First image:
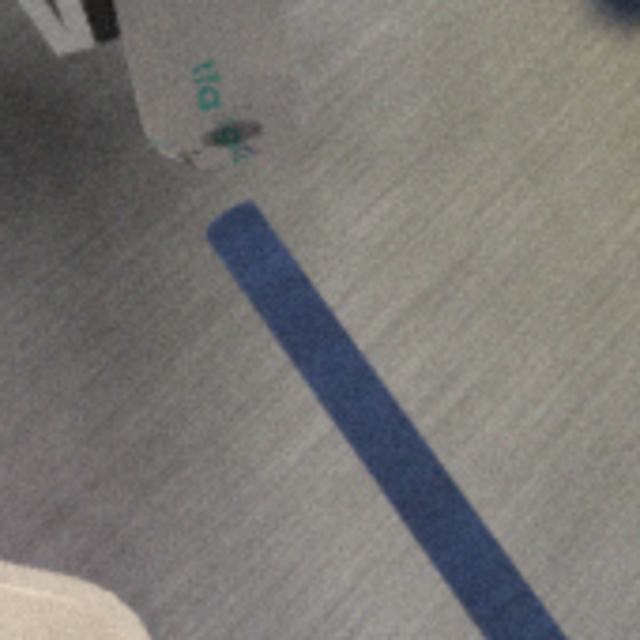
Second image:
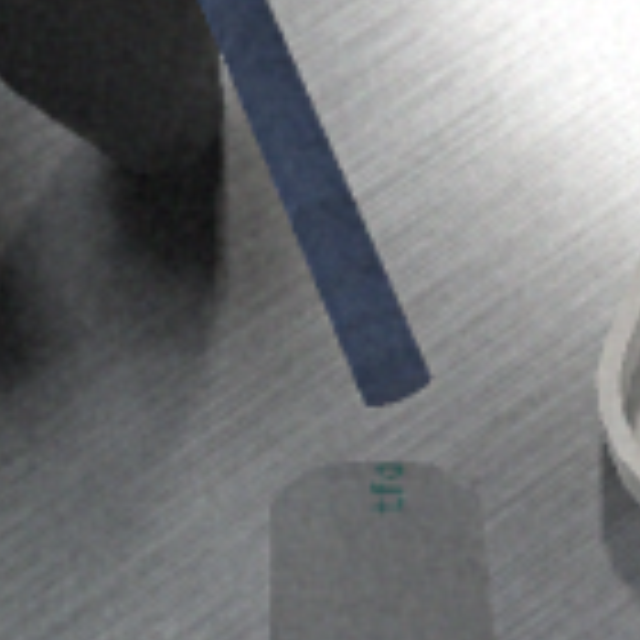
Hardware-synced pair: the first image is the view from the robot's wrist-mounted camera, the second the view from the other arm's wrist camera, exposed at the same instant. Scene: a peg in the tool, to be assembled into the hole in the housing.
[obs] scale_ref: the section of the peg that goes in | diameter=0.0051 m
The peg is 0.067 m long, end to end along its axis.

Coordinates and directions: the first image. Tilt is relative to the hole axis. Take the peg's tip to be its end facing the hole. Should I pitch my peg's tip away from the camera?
No.
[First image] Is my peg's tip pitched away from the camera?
Yes.
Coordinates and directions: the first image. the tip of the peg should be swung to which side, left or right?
right
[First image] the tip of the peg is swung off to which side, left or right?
left
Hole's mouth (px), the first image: (231, 134)
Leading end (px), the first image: (230, 221)
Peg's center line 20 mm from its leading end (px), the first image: (362, 407)
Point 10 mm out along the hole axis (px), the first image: (258, 240)
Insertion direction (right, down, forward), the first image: [-0.30, -0.90, 0.32]
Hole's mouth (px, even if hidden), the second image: (375, 492)
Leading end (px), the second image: (398, 390)
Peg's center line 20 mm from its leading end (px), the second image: (296, 149)
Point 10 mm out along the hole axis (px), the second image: (368, 352)
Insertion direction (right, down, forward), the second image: [0.00, 0.82, -0.58]
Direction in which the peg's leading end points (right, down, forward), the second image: [0.34, 0.79, -0.51]
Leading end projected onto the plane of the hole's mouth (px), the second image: (404, 495)
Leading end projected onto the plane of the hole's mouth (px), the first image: (210, 143)
